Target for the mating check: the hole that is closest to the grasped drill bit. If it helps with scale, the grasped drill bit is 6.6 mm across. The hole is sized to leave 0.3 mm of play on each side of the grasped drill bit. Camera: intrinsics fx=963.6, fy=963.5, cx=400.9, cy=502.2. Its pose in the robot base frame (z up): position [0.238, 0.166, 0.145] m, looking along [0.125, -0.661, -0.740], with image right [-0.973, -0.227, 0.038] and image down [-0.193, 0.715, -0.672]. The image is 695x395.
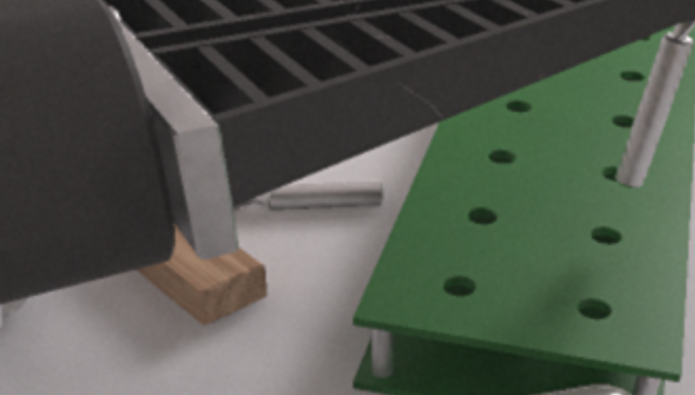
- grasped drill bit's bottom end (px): (628, 183)
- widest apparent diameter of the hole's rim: 30 px
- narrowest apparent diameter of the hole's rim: 16 px
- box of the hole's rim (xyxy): [591, 227, 621, 243]
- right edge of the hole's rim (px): (621, 238)
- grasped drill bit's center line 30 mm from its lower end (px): (676, 46)
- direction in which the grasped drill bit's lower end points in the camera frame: [-0.18, 0.74, 0.65]
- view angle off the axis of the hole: 59°
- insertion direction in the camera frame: [-0.04, 0.67, 0.74]
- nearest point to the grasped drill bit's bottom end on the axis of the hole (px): (616, 188)
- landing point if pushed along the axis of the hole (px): (617, 230)

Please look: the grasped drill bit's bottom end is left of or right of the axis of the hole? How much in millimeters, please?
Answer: right, 2 mm

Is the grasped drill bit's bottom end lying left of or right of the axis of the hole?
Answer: right

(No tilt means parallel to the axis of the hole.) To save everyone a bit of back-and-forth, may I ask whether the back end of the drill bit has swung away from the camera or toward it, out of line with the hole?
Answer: Away

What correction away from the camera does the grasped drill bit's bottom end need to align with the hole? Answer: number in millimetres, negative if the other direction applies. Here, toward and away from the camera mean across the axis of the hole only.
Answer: -3

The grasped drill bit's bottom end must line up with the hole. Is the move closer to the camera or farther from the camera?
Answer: closer

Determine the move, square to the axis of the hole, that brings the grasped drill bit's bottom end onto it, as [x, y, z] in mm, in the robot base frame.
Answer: [2.4, 3.0, 0.0]

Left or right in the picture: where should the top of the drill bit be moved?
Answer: Left

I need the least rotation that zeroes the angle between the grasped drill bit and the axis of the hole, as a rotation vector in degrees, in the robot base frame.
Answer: [-8, 7, 0]

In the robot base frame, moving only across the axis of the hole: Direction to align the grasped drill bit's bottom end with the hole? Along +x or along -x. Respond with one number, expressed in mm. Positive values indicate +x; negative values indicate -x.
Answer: 2
